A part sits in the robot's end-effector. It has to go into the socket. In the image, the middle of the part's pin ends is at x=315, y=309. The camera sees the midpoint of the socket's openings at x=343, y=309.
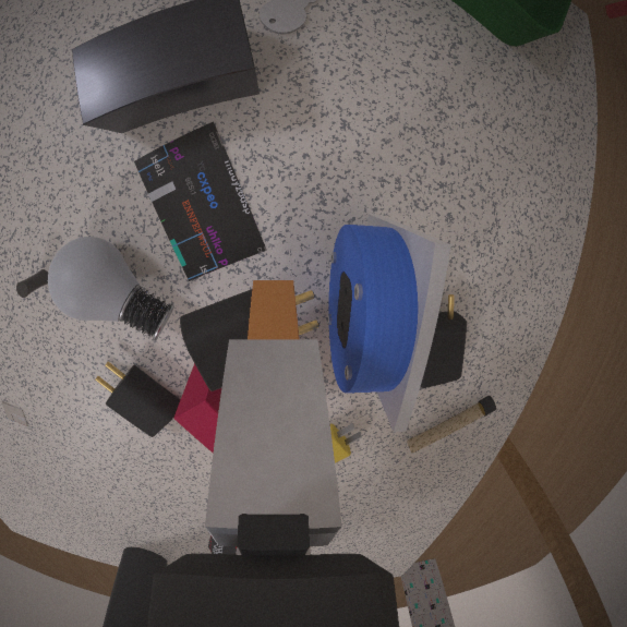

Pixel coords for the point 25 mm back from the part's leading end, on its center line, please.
x=269, y=326
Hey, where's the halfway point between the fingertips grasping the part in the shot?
x=273, y=322
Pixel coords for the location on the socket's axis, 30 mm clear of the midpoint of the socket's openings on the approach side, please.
x=284, y=309
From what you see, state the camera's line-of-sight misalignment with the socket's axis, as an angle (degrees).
78
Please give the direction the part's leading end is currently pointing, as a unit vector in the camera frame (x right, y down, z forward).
[0.93, -0.36, 0.10]
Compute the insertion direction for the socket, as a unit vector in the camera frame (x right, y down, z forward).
[1.00, 0.00, 0.00]
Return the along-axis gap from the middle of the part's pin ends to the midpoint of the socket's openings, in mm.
14
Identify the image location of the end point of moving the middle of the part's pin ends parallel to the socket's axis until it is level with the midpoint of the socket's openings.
x=343, y=309
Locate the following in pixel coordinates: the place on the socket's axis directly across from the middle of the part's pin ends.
x=315, y=309
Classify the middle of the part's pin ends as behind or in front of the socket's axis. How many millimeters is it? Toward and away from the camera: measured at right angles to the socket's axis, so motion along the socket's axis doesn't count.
Unclear from this view: somewhere between 10 mm in front and 2 mm behind. I'd look again from closer, or from another side.
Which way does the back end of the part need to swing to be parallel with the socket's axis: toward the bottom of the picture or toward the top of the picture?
Up
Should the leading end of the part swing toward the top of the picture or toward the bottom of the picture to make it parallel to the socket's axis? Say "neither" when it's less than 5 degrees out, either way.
Down
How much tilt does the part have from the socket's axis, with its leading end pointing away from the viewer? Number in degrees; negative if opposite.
8
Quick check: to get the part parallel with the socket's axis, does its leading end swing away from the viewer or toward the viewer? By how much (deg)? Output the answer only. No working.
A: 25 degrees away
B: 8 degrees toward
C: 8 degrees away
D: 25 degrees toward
B
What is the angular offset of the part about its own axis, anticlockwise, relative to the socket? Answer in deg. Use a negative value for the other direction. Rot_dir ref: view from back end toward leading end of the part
-13
